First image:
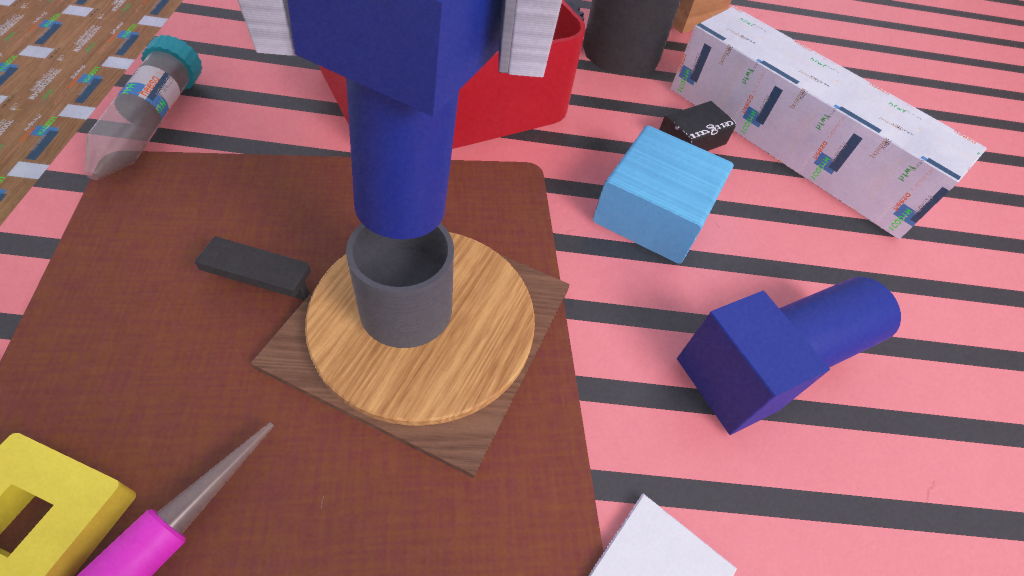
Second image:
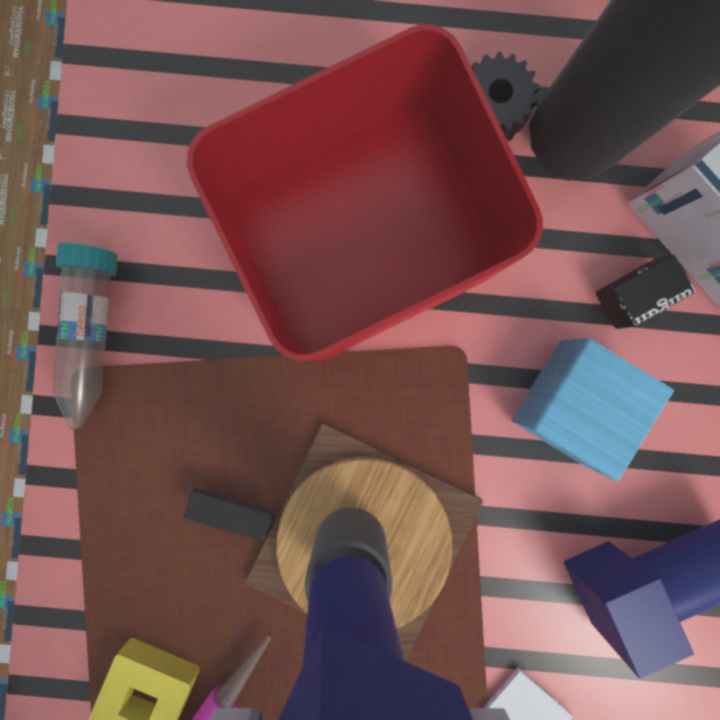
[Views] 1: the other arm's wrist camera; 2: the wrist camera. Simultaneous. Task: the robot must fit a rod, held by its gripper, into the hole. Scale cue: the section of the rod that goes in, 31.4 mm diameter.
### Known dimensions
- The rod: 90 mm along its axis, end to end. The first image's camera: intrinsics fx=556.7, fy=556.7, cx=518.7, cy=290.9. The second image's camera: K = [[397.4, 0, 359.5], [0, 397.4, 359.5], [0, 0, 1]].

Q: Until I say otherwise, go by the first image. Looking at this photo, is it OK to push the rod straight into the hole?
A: No. Swing the rod's back end 4° left, pivoting on its tip. Move the rod 6 mm closer to the camera. Then guide it straight in.
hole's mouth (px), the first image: (400, 248)
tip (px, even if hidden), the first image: (400, 209)
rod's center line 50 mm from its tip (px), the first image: (403, 87)
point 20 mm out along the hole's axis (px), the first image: (397, 211)
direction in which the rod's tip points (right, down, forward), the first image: [-0.19, 0.58, 0.79]
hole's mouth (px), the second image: (348, 585)
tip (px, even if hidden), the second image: (347, 592)
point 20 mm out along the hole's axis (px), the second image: (347, 613)
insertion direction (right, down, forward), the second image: [0.00, 0.00, 1.00]
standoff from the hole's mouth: 15 mm
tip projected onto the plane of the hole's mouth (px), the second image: (348, 572)
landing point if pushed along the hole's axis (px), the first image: (402, 237)
